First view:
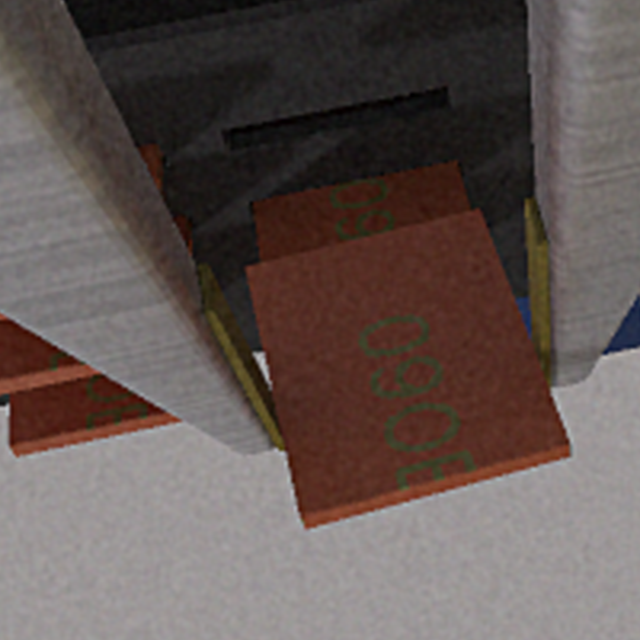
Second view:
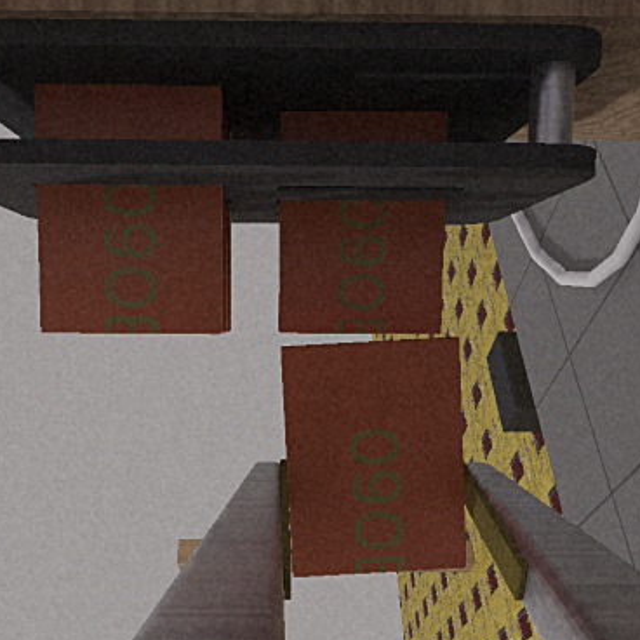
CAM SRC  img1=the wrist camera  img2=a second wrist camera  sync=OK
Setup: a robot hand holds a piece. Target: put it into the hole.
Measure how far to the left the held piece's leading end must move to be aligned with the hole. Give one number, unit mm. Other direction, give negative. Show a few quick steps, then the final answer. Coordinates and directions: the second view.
Leading end at [368, 341], hole at [372, 189]
Gap along the axis ≈ 20.1 mm
Pushed straight in, it lands at [372, 189]
Its miss has a component of 0.0 px to the left
Scale that way ≈ 7.64 px/mm
Offset = 0.0 / 7.64 = 0.0 mm
Answer: 0.0
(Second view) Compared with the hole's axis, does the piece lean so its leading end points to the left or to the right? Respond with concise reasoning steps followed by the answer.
Leading end at [368, 341]
30 mm back along its center line: [378, 556]
If it were straight, that would be at [364, 556]
The difference has a component of 13.5 px to the right
At about 7.25 px/mm, that's 13.5 / 7.25 = 1.9 mm
Its rear end leans asin(1.9 / 30) = 4° that way, so its leading end points to the left
Answer: Left
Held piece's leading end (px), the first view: [365, 244]
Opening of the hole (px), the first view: [339, 120]
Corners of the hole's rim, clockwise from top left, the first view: [224, 132], [448, 88], [451, 108], [231, 152]
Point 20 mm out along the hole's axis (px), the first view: [365, 243]
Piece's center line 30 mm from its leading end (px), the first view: [433, 469]
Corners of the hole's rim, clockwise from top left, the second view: [279, 186], [467, 188], [461, 192], [278, 190]
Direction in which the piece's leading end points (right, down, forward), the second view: [-0.06, -0.99, -0.09]
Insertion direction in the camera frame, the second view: [0.01, -1.00, -0.10]
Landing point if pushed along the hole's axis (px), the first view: [339, 120]
